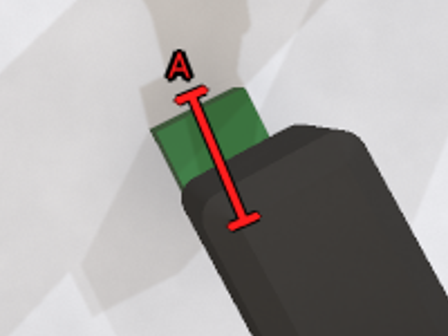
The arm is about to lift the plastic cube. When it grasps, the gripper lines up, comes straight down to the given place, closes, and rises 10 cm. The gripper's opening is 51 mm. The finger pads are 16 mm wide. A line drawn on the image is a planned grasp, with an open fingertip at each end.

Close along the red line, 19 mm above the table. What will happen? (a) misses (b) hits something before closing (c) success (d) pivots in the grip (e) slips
c
